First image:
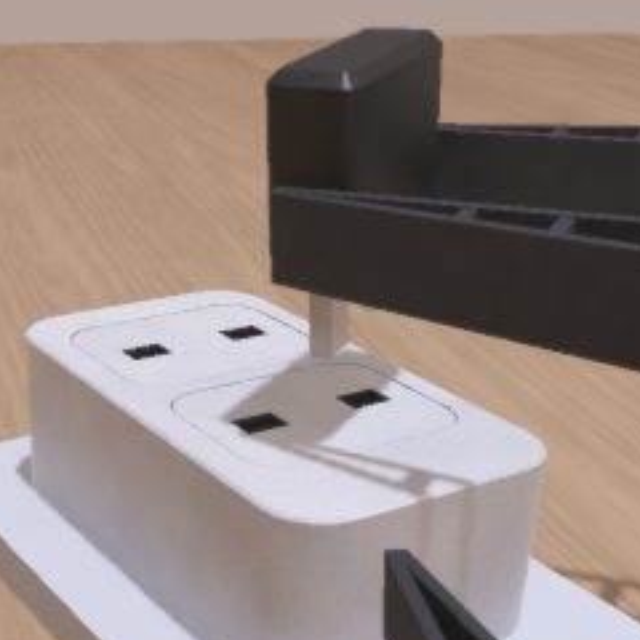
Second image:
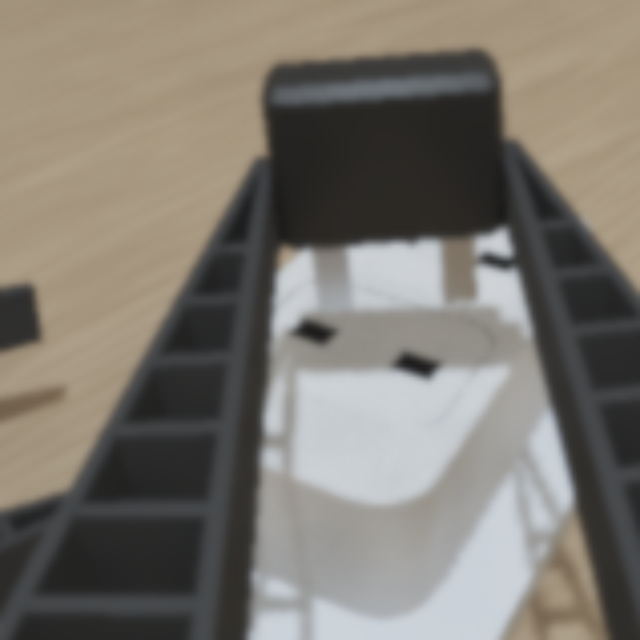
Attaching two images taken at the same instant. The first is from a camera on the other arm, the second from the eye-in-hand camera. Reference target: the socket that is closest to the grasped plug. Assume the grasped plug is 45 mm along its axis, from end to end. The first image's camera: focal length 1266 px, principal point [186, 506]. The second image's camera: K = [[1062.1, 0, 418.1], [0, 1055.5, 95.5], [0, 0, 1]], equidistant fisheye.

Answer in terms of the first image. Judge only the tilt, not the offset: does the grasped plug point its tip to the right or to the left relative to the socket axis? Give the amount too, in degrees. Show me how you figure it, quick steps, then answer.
Tip at [354, 328]
30 mm back along its center line: [357, 149]
If it were straight, that would be at [369, 147]
The difference has a component of 11.8 px to the left
At about 6.38 px/mm, that's 11.8 / 6.38 = 1.8 mm
Its top leans asin(1.8 / 30) = 3° that way, so its tip points to the right
=> 3° right
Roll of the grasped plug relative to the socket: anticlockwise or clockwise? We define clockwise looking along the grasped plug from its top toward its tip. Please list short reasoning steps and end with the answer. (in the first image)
Across its tip, its midline runs from [343, 326] to [365, 329]
Matched to the socket, that would run from [347, 324] to [362, 331]
So it's rolled about 30° anticlockwise
=> anticlockwise
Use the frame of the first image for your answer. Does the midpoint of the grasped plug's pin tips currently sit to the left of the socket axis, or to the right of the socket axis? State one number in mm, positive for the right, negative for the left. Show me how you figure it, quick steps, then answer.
Tip at [354, 328], socket at [312, 410]
Gap along the axis ≈ 13.8 mm
Pushed straight in, it lands at [348, 403]
Its miss has a component of 35.3 px to the right
Scale that way ≈ 5.81 px/mm
Offset = 35.3 / 5.81 = 6.1 mm
=> +6.1
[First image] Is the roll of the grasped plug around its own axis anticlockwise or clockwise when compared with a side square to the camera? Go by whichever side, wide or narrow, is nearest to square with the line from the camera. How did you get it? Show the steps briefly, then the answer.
Across its tip, its midline runs from [343, 326] to [365, 329]
Square to the camera, that would run from [342, 328] to [366, 327]
So it's rolled about 23° clockwise
=> clockwise
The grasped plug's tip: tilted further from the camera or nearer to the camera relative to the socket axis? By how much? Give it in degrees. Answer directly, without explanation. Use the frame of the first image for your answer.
3° further
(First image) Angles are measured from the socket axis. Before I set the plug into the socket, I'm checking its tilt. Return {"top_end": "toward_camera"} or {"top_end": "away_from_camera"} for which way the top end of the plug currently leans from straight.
{"top_end": "toward_camera"}
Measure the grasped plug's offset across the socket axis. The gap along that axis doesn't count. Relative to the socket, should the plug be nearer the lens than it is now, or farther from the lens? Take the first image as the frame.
Nearer
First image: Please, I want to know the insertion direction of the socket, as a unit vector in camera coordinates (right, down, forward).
[-0.01, 0.89, 0.46]
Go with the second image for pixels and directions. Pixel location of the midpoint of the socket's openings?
[363, 348]
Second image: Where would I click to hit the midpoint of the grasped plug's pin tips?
[398, 302]
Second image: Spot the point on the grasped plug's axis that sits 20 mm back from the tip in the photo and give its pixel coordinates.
[390, 205]
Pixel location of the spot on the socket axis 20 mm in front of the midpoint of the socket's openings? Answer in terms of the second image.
[362, 262]
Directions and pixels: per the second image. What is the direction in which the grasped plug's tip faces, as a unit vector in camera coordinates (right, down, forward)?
[0.05, 0.92, 0.40]
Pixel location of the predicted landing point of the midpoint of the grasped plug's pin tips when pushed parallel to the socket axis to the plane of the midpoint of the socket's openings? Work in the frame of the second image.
[397, 361]
